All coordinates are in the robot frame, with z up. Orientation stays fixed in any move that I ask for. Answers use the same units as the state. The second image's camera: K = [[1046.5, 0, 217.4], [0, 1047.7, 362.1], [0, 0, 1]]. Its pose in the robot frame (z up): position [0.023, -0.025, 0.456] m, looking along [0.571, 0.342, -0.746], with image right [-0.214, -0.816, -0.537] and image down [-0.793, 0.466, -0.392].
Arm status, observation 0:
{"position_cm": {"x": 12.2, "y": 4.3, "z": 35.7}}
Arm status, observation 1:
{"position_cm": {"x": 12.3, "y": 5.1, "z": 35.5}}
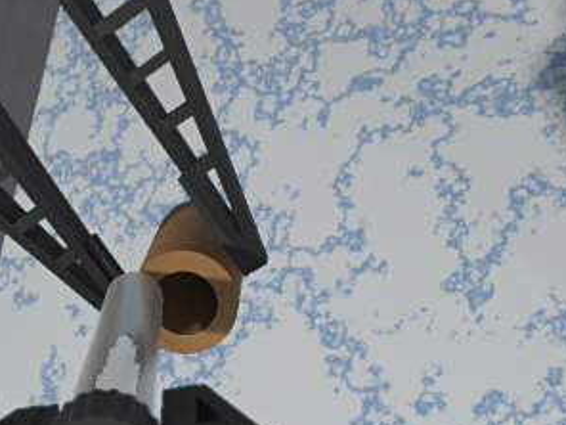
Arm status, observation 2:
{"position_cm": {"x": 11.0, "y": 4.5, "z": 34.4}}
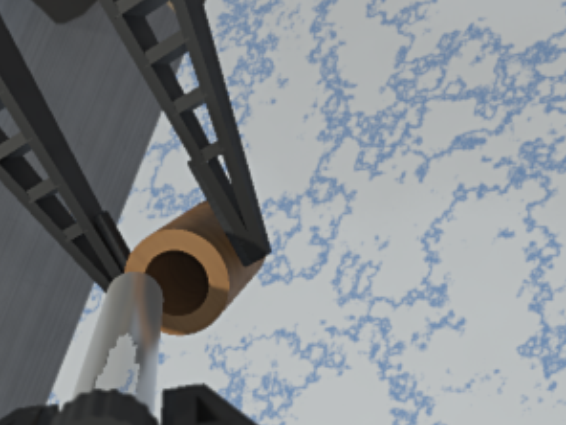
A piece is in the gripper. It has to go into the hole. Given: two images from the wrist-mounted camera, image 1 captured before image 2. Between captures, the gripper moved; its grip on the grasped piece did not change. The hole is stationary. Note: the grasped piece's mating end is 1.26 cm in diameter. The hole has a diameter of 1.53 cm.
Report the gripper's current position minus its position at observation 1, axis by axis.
{"x": -1.3, "y": -0.6, "z": -1.1}
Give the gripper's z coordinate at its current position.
34.4 cm
